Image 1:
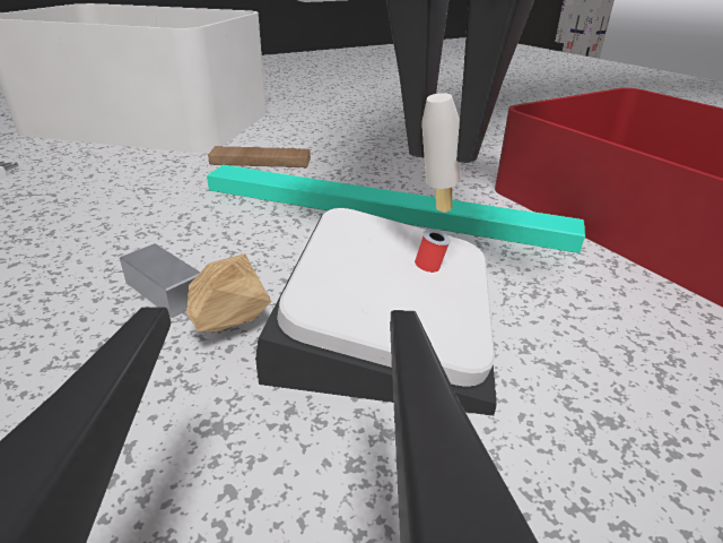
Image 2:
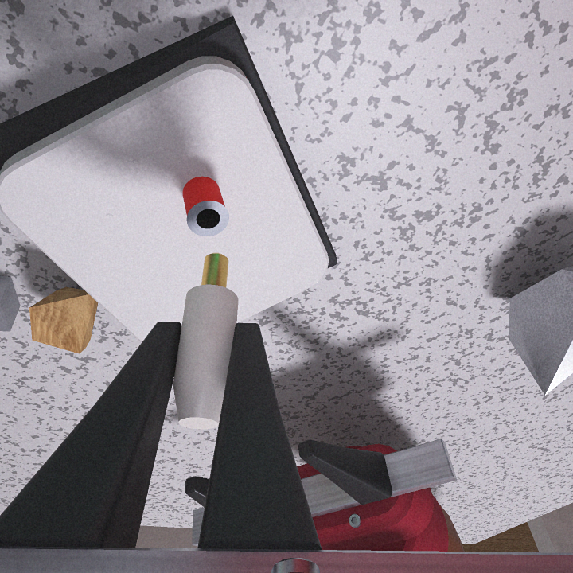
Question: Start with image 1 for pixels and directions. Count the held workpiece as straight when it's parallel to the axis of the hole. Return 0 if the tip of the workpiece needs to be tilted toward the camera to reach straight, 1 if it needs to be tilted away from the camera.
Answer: 0
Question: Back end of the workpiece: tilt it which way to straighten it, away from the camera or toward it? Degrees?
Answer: Away from the camera, 10°
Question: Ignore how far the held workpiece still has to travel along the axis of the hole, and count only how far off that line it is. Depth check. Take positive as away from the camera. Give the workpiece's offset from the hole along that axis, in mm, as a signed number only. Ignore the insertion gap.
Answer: -2
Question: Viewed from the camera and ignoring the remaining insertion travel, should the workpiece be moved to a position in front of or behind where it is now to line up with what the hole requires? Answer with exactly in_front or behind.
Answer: behind
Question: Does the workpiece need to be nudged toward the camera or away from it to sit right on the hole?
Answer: Away from it
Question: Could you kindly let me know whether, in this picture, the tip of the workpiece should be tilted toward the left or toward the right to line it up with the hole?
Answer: The tip should be tilted toward the left.
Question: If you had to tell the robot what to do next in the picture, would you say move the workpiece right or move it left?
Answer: I'd say move it right.
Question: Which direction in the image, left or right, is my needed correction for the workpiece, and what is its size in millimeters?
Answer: Right, 1 mm
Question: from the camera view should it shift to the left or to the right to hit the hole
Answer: to the right
